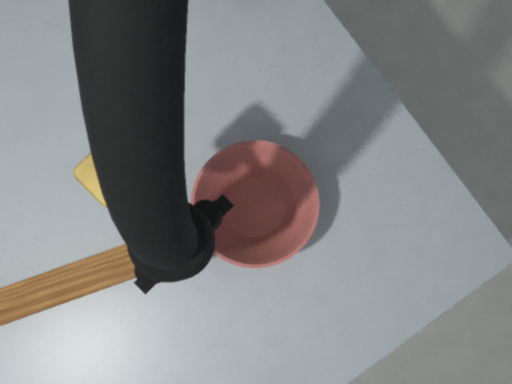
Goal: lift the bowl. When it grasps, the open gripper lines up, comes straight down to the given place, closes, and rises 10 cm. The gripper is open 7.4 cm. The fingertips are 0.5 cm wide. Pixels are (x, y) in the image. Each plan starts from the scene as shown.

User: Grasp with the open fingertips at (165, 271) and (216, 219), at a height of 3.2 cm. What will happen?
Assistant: It swings in the fingers, since they grip too far from its center of mass.

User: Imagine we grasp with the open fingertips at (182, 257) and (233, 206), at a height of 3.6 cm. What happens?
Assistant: It swings in the fingers, since they grip too far from its center of mass.

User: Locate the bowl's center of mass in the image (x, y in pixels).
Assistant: (255, 206)
